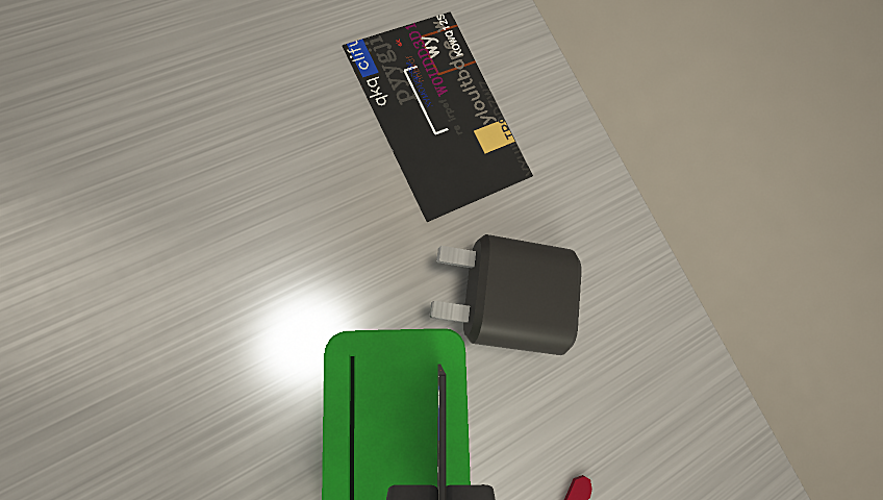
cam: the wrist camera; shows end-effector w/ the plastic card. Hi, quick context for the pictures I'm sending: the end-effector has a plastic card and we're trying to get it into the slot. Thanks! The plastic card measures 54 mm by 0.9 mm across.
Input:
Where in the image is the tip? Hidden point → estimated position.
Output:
[439, 457]
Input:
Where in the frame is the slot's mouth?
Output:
[352, 452]
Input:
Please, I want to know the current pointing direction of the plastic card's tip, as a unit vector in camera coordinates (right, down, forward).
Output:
[-0.01, 0.21, 0.98]
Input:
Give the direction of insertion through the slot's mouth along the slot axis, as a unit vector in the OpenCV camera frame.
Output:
[-0.21, 0.18, 0.96]
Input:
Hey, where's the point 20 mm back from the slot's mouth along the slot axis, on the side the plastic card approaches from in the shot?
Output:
[355, 469]
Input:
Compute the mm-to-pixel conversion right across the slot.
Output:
3.5
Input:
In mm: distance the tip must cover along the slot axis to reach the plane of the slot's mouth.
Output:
Unclear from nearly end-on: roughly 0 to 15 mm. A side view would help.
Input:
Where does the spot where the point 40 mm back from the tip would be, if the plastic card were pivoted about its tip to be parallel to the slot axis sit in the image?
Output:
[477, 498]
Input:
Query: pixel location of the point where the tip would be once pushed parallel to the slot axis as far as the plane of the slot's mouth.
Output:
[438, 457]
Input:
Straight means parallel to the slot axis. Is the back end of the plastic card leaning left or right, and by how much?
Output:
Left, 12°
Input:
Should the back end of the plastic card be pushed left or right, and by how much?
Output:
Right, 12°
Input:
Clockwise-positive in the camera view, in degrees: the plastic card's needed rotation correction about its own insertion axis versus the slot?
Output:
-2°
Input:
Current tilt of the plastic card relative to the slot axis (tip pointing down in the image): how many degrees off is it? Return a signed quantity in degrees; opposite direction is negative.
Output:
1
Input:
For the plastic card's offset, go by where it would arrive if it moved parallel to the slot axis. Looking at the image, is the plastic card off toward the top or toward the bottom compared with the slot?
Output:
It's off toward the bottom of the image.
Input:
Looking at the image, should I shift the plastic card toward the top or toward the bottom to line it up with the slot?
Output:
Shift it toward the top of the image.
